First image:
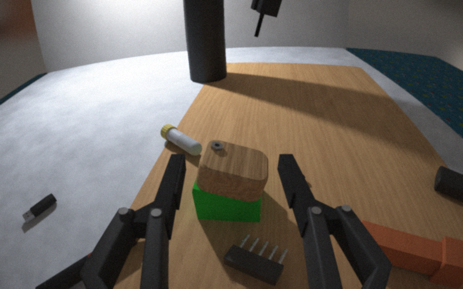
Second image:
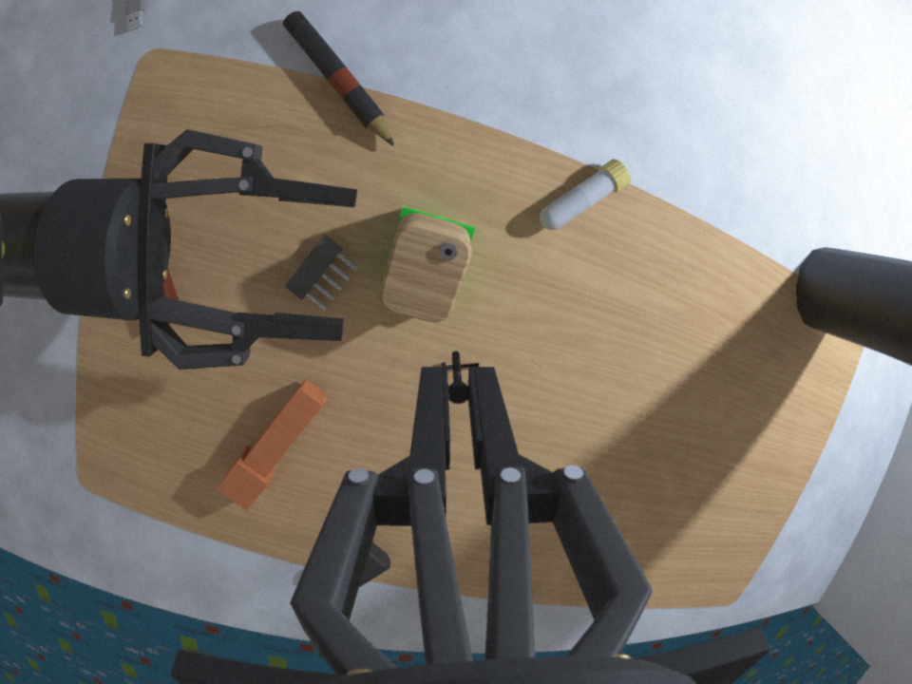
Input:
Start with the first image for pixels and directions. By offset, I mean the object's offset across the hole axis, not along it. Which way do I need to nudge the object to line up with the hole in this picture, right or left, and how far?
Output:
Left, 7.5 mm
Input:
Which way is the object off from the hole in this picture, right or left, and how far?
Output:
Right, 7.5 mm
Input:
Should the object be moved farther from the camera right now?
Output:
No
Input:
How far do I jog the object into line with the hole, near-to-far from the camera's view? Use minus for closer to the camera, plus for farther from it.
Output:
-3.0 mm
